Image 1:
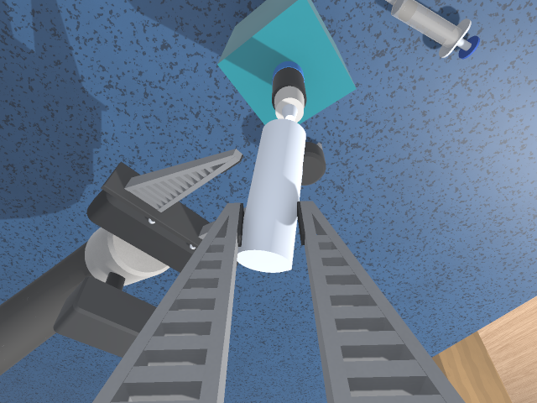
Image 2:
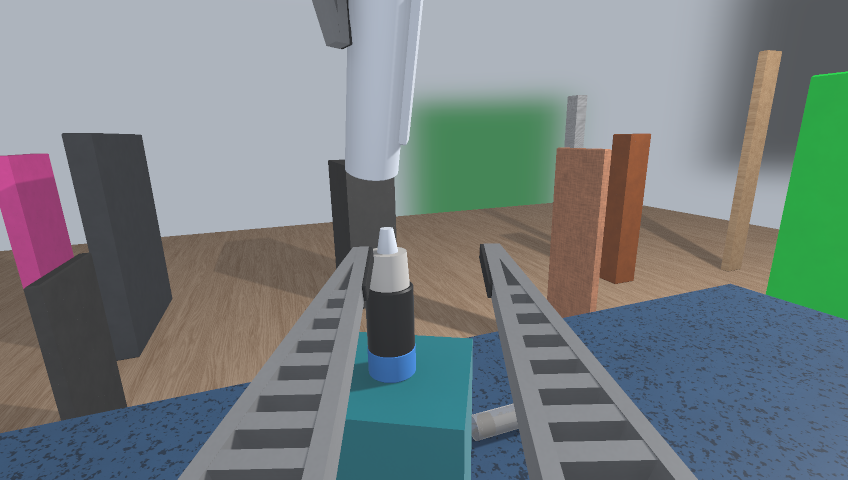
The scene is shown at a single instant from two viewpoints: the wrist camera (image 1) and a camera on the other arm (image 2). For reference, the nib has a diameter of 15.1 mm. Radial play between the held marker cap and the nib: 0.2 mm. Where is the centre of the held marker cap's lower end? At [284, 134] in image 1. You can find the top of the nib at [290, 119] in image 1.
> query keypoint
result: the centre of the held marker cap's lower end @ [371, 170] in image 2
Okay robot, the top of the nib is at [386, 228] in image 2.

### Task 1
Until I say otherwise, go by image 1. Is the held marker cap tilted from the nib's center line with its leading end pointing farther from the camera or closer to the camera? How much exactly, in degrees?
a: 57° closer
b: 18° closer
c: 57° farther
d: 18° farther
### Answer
b
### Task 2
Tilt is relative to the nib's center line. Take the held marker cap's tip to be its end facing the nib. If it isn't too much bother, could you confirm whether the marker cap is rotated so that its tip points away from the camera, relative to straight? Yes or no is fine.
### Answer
No
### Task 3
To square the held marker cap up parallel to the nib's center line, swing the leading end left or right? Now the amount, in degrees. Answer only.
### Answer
8° left
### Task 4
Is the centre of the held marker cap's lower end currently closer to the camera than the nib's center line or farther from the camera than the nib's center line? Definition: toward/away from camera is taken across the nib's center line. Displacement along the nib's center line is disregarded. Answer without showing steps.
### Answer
Closer
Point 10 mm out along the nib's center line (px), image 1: [290, 129]
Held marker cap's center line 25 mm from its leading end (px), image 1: [275, 184]
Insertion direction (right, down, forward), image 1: [0.03, -0.64, 0.77]
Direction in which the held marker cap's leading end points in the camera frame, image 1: [0.14, -0.84, 0.53]
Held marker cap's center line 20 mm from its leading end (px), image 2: [375, 110]
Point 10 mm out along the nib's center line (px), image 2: [385, 200]
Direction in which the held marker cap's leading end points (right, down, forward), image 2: [-0.12, 0.84, 0.53]
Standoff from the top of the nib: 20.2 mm
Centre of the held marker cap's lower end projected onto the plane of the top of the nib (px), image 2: [374, 228]
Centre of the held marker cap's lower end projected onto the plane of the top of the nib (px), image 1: [283, 113]
